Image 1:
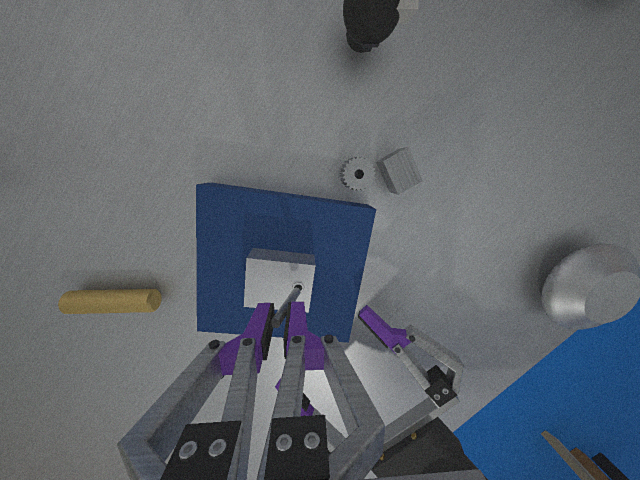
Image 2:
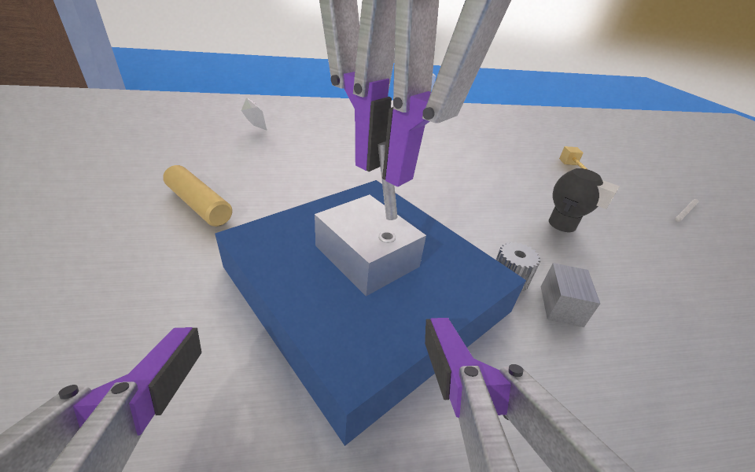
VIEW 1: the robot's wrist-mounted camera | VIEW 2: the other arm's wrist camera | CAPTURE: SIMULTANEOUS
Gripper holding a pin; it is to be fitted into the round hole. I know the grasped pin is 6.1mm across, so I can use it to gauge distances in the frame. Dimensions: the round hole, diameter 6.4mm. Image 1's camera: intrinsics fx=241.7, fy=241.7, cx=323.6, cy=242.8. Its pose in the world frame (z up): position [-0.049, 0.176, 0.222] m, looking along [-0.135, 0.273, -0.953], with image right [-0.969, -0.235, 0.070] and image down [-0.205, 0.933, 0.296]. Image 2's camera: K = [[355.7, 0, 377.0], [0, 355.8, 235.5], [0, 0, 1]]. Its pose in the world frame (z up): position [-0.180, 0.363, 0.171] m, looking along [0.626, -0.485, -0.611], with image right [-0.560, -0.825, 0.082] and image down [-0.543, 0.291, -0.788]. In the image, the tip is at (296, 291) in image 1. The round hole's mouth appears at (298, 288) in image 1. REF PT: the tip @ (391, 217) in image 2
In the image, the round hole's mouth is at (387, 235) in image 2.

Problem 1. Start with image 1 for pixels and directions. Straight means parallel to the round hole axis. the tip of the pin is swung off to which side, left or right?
right

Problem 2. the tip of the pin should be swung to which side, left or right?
left
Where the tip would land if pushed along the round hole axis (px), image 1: (297, 284)
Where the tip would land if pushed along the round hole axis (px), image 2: (389, 233)
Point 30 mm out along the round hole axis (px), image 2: (393, 188)
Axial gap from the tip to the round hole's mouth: 10.4 mm
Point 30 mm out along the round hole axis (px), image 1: (296, 310)

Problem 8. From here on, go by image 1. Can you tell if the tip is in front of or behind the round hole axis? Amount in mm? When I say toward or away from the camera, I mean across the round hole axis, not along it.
2.8 mm in front
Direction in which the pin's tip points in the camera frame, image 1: [0.21, -0.28, 0.94]
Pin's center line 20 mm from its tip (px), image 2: (388, 181)

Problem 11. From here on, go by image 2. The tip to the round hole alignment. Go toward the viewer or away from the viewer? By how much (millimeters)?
2.7 mm toward

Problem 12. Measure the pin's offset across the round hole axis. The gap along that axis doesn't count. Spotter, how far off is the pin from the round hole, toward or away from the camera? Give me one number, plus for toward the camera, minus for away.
-2.7 mm
